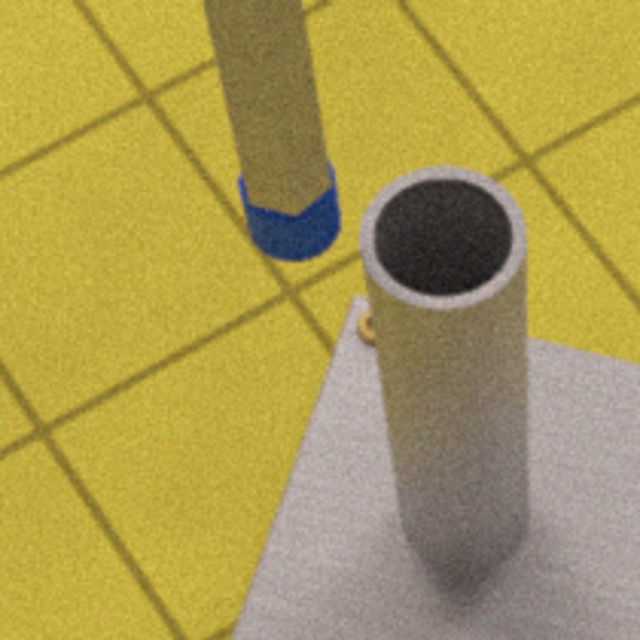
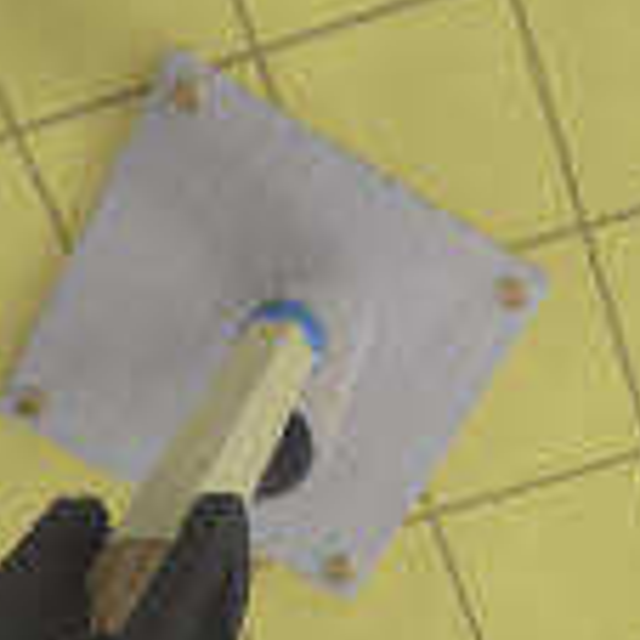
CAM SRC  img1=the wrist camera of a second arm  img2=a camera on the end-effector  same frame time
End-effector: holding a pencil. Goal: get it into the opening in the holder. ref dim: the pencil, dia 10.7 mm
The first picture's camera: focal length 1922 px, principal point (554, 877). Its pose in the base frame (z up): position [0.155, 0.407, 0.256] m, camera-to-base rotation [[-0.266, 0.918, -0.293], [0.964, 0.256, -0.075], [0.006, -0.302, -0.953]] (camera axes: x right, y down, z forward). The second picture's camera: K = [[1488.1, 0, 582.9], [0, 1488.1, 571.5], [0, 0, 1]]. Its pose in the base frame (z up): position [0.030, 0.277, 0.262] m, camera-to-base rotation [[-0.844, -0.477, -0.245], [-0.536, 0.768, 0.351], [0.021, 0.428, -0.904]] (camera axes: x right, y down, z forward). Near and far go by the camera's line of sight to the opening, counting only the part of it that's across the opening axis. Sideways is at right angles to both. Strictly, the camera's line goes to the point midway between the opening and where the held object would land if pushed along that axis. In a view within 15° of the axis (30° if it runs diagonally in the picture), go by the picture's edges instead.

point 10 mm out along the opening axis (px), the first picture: (438, 179)
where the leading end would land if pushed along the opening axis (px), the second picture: (286, 334)
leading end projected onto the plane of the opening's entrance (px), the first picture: (296, 229)
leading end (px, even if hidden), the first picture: (295, 227)
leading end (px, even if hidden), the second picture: (286, 335)
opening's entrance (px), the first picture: (443, 236)
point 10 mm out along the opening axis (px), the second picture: (241, 473)
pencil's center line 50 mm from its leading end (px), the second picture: (208, 474)
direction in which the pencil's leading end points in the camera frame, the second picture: [-0.02, -0.43, 0.90]
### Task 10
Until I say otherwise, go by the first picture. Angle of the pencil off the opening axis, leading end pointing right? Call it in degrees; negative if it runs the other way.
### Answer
0
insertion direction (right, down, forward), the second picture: [-0.02, -0.43, 0.90]
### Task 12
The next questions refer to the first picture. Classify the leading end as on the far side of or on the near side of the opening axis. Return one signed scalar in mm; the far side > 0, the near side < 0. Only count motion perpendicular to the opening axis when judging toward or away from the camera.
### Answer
3.3
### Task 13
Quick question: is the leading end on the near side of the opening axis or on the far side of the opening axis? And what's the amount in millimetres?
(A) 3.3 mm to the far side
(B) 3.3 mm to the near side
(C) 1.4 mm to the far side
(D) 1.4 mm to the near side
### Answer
A
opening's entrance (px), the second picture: (254, 446)
